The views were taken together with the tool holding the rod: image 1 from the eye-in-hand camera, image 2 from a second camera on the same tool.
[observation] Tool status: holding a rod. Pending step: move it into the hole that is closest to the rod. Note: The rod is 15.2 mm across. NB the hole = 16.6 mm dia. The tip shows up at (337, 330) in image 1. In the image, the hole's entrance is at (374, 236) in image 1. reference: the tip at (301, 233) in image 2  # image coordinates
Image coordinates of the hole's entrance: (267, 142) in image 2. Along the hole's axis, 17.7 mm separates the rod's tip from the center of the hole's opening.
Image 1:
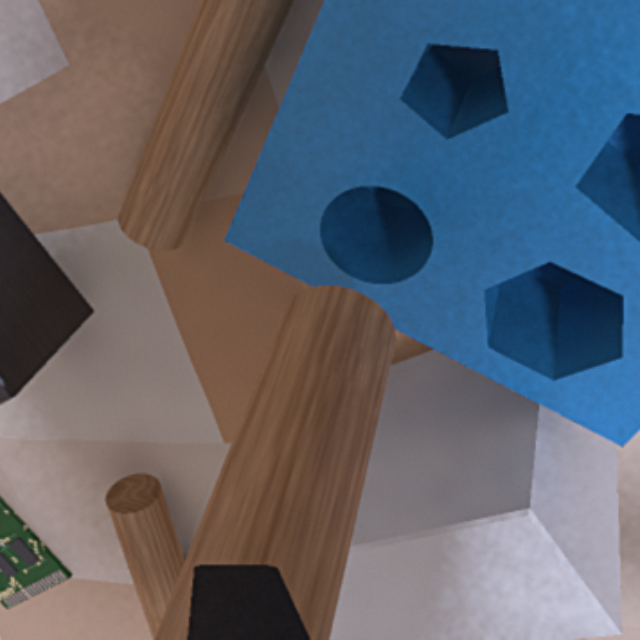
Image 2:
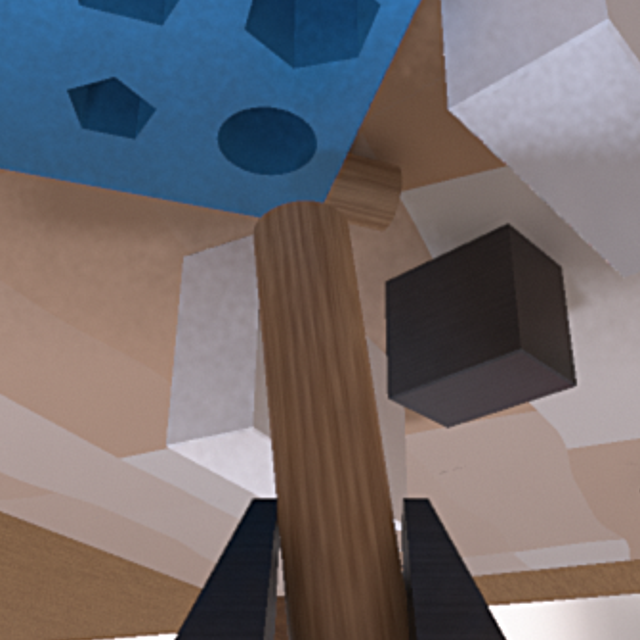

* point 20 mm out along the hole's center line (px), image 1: (342, 303)
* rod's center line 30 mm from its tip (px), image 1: (284, 503)
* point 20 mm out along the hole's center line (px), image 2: (262, 243)
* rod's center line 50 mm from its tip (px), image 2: (338, 536)
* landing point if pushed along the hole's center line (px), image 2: (303, 145)
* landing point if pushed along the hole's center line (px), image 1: (366, 269)
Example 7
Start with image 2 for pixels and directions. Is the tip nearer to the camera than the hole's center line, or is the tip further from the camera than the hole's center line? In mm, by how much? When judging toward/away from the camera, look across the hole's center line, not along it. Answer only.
further, 0.1 mm
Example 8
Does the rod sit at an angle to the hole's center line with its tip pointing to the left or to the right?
left
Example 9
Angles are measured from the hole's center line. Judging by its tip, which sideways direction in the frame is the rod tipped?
Left
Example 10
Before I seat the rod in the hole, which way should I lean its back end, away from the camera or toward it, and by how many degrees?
Away from the camera, by 4 degrees.
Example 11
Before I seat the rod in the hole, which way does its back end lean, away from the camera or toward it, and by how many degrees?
Toward the camera, by 4 degrees.
